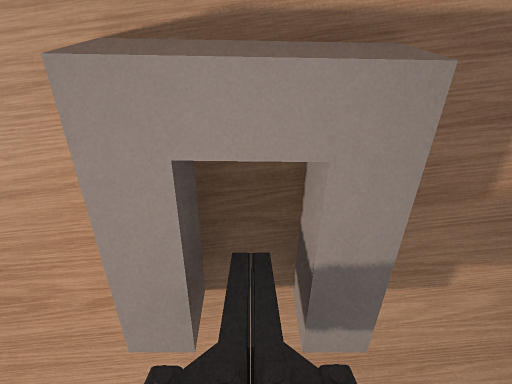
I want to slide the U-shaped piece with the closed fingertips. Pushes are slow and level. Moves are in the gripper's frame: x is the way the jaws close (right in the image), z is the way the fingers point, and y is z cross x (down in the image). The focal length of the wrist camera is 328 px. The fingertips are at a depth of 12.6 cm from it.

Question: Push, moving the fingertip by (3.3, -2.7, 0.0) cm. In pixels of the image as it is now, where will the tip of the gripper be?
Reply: (348, 219)

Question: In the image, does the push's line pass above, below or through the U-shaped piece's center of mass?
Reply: Below it

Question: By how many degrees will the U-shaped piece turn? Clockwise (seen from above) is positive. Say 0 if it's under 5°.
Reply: -20

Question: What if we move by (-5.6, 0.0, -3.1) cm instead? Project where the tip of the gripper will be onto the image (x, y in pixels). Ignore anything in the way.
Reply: (65, 351)

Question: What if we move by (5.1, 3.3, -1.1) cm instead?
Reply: (376, 354)
